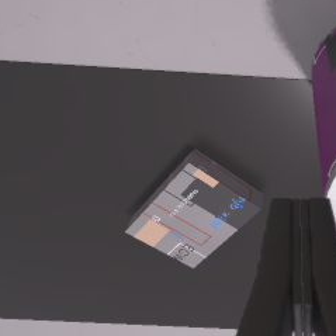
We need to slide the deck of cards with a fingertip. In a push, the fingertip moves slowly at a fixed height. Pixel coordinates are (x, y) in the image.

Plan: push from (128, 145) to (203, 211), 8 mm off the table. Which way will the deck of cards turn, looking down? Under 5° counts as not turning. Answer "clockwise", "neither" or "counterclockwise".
clockwise
